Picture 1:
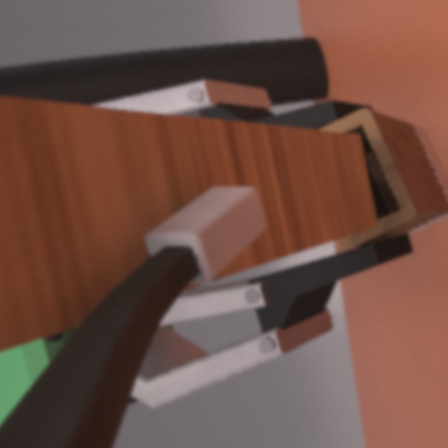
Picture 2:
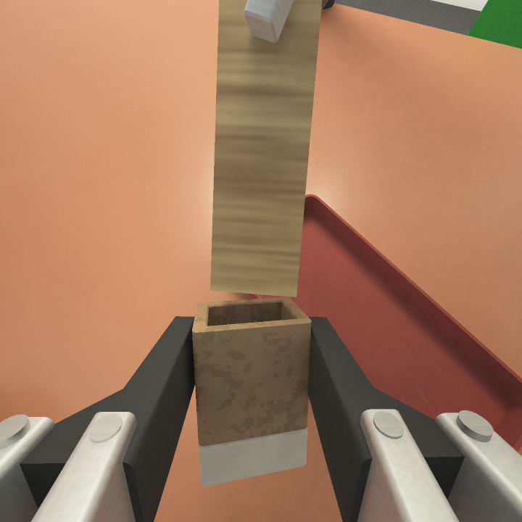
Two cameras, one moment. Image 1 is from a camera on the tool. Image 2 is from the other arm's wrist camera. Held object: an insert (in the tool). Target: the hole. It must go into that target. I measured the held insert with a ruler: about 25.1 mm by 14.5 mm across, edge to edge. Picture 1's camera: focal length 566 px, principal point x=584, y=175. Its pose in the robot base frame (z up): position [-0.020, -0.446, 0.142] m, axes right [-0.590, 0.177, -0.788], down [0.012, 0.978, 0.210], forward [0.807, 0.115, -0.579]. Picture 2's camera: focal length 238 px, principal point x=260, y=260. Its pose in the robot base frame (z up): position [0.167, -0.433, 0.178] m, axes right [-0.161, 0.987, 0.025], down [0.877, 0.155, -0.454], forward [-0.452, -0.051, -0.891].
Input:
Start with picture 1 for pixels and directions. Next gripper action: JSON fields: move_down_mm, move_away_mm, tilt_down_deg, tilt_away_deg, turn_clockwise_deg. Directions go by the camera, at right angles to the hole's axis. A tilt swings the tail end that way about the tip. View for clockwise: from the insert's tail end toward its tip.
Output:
{"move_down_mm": -1.9, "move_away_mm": 0.3, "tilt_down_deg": -3, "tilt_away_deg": 2, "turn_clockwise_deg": -15}

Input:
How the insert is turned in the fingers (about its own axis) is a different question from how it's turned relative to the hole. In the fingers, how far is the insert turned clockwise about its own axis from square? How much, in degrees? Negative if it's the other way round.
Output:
-10.2
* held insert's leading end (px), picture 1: x=342, y=185
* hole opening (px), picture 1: x=355, y=178
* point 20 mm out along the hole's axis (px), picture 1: x=319, y=177
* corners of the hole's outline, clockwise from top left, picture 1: x=311, y=148, x=361, y=124, x=399, y=209, x=349, y=233
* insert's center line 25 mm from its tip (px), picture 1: x=294, y=190
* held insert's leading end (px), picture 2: x=255, y=287
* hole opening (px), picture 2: x=249, y=311
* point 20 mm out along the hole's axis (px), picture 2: x=248, y=250
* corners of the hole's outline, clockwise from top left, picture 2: x=208, y=305, x=281, y=300, x=296, y=318, x=207, y=325
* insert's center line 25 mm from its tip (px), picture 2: x=259, y=207
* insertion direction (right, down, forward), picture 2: [0.00, 0.98, 0.17]
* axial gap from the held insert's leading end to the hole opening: 8.2 mm
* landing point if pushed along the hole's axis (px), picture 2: x=255, y=311
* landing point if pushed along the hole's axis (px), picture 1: x=355, y=185
